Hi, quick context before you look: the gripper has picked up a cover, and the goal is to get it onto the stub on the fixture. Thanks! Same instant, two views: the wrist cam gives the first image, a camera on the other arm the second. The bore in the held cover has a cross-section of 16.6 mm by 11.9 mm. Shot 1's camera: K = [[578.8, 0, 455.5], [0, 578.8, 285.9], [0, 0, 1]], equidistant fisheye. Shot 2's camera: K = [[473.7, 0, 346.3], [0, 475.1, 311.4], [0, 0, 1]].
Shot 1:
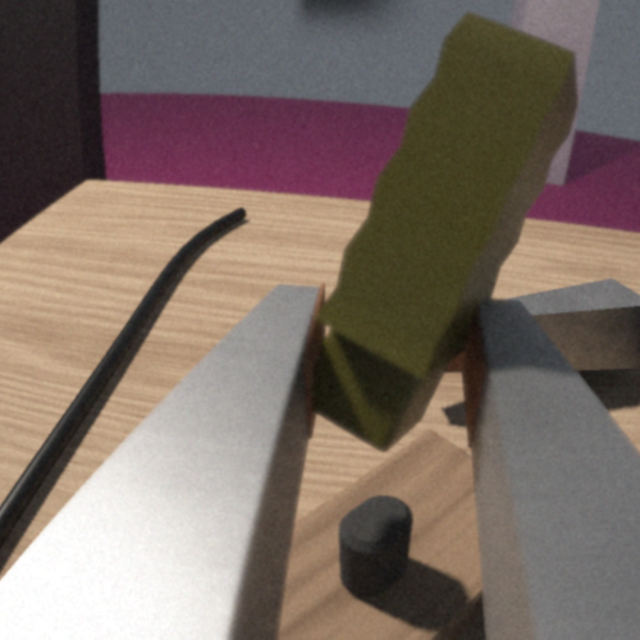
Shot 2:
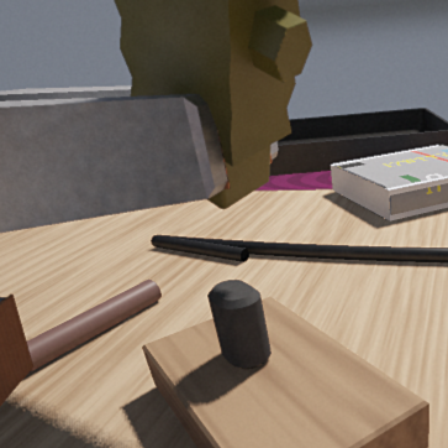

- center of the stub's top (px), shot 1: (376, 518)
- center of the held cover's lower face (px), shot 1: (364, 412)
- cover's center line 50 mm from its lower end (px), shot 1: (497, 127)
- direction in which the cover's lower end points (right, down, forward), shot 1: [-0.43, 0.90, 0.12]
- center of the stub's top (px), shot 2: (232, 289)
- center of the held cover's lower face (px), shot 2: (215, 174)
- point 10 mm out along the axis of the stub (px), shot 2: (224, 252)
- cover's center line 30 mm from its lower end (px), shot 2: (207, 36)
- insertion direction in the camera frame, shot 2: [0.08, 0.87, 0.49]
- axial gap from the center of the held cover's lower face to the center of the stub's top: 27.9 mm
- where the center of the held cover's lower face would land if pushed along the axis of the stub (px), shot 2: (238, 283)
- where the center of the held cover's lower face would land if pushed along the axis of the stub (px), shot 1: (360, 516)
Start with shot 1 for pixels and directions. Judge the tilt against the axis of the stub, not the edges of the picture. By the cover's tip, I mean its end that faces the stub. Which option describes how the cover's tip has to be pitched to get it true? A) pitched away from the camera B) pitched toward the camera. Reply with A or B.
A
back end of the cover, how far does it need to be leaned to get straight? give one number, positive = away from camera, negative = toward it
-18.9°
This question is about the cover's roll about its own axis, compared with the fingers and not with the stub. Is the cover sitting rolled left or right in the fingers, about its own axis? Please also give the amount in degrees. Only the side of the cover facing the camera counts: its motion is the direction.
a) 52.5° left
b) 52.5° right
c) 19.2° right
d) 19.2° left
d
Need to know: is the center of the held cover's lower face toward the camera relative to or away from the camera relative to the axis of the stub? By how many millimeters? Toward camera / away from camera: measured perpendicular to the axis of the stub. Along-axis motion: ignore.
away, 0.3 mm
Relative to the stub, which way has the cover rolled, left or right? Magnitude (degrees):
right, 18.8°
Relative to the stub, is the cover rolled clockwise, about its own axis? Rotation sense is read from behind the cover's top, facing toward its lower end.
no
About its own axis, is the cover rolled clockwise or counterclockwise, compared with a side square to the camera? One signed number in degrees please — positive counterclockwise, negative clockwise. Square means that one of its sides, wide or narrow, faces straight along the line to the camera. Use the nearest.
-13.5
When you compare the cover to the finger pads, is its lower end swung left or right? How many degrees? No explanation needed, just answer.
left, 20.5°
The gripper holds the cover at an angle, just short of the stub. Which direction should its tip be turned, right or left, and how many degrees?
Right, 19.8 degrees
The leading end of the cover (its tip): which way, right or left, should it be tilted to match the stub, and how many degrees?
Right, 19.8°
